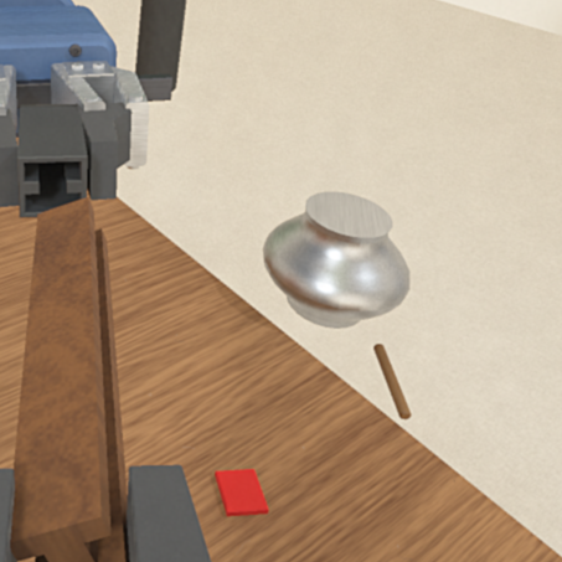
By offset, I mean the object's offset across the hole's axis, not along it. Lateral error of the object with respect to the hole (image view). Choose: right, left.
Right
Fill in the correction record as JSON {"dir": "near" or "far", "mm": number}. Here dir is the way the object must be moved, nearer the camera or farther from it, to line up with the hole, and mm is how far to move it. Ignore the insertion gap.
{"dir": "near", "mm": 2.4}
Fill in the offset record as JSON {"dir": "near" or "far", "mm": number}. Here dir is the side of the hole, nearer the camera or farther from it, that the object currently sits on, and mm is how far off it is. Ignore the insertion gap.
{"dir": "far", "mm": 2.4}
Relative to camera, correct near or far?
Near
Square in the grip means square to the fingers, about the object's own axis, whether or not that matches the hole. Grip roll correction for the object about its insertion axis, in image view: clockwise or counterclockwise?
clockwise
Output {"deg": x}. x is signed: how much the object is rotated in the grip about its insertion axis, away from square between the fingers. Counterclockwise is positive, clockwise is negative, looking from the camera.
{"deg": 21}
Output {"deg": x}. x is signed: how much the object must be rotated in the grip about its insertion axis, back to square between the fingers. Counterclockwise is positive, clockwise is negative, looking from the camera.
{"deg": -21}
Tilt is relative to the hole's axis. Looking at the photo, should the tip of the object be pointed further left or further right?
It should be pointed further left.
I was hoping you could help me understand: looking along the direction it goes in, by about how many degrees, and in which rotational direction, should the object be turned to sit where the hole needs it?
21° clockwise
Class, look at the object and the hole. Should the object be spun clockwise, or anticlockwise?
clockwise
